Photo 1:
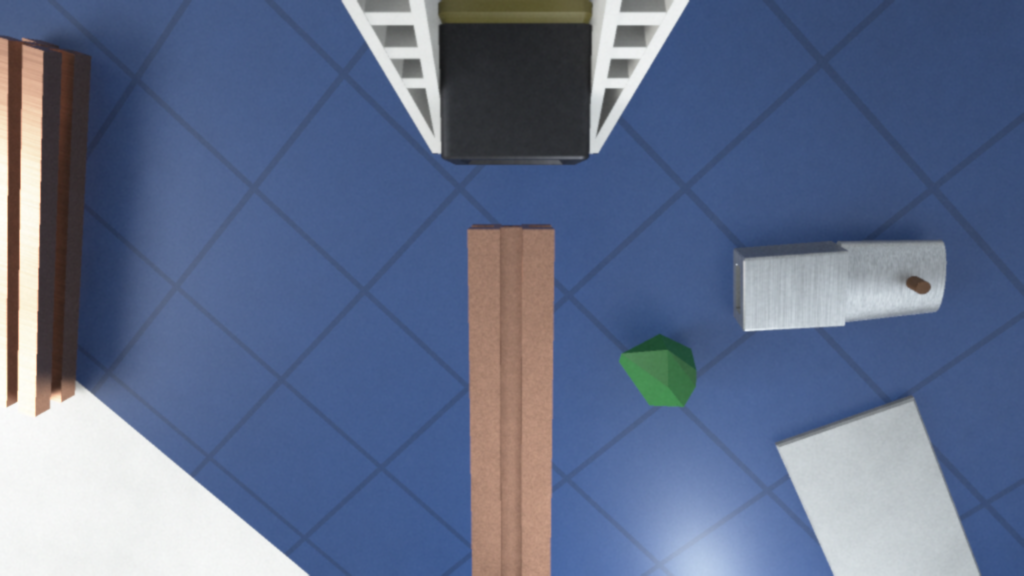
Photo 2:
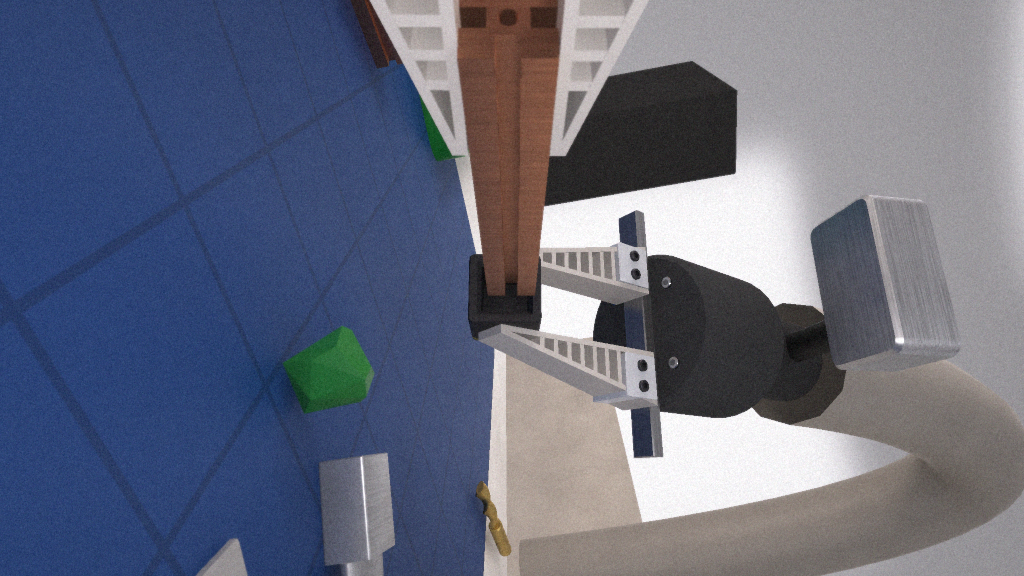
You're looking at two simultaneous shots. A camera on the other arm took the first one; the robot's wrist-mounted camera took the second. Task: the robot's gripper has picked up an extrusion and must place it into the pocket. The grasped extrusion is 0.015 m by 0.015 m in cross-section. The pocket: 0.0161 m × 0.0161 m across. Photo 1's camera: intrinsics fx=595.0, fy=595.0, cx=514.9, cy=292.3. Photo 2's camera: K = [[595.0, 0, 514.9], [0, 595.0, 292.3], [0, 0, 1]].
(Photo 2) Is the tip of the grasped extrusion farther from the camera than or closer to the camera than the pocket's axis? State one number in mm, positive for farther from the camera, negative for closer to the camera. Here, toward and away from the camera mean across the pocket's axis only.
1

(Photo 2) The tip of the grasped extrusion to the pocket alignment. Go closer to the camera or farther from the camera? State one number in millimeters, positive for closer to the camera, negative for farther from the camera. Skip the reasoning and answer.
1

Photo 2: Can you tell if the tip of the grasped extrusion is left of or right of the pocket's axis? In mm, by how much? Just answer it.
right, 2 mm

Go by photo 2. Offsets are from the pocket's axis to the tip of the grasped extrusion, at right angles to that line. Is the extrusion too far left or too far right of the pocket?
right

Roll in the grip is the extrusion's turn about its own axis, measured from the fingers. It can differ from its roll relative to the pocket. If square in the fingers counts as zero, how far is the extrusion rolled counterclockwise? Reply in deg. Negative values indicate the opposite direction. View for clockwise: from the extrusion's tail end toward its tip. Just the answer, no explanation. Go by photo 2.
0
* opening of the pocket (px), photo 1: [515, 162]
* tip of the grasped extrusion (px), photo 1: [511, 226]
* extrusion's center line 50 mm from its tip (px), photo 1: [511, 478]
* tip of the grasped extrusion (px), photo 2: [511, 273]
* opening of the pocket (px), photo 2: [504, 287]
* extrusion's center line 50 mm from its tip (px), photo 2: [510, 200]
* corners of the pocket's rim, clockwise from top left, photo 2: [481, 265], [528, 265], [528, 310], [480, 310]
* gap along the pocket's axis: 12 mm
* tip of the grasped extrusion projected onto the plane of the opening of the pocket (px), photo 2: [511, 285]
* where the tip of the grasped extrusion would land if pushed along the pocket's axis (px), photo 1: [511, 161]
